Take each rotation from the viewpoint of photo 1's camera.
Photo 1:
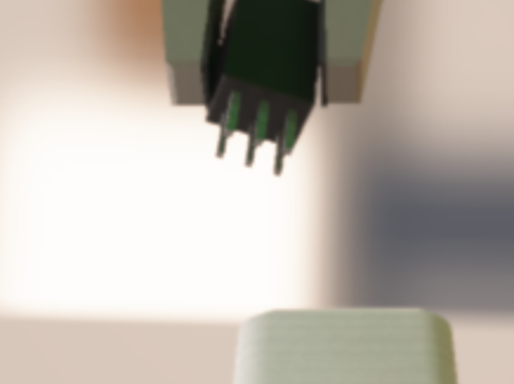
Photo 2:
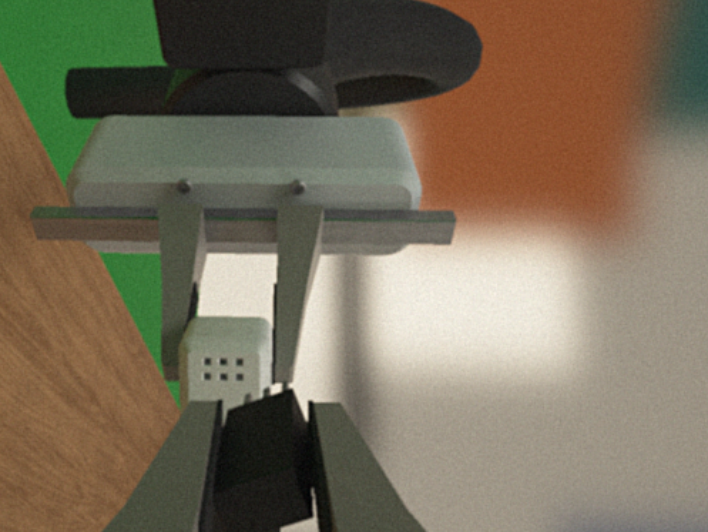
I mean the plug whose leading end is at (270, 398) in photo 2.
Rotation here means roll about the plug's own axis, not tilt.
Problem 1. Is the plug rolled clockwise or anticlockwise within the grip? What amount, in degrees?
22 degrees clockwise
